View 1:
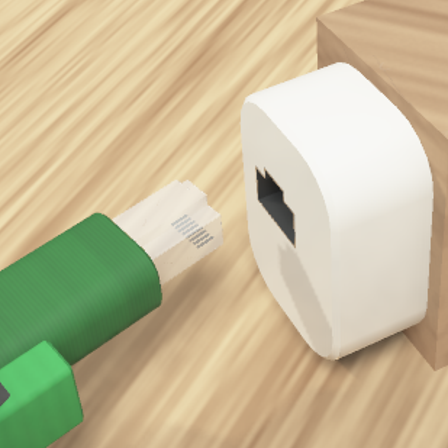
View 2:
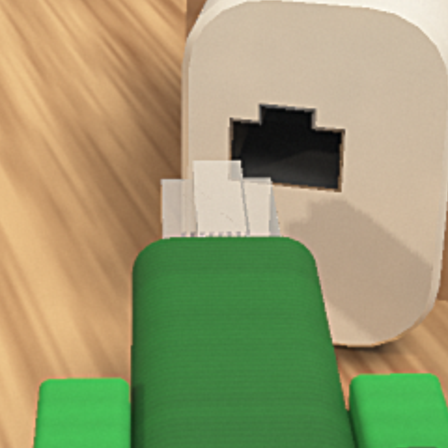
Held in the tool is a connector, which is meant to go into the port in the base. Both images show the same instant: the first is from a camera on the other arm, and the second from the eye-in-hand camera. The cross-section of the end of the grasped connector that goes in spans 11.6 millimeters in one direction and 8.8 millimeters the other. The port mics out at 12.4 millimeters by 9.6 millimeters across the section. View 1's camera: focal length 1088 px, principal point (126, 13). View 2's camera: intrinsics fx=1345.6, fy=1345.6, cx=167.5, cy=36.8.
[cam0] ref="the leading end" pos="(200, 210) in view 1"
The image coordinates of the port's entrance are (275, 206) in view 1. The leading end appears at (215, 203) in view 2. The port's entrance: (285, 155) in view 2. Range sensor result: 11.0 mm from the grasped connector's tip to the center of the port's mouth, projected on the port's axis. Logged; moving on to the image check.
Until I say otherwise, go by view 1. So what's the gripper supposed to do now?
Tilt the connector's rear end 10.5° toward the top of the picture and 8.8° to the far side, pivoting on its leading end. Move the connector 4 mm toward the bottom of the picture and 5 mm to the near side. Then slide it straight in.
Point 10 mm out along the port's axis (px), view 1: (221, 227)
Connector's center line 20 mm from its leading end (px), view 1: (104, 272)
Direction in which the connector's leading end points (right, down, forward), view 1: [0.80, -0.42, 0.43]
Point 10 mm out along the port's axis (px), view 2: (272, 199)
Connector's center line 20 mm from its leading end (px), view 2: (226, 316)
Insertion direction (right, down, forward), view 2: [0.22, -0.39, 0.89]
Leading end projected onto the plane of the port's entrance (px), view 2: (233, 155)
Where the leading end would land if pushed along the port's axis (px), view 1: (258, 187)
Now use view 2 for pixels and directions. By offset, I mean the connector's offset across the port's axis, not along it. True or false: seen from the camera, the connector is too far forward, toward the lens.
False
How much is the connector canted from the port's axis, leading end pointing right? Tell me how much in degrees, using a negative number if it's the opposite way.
-13.4
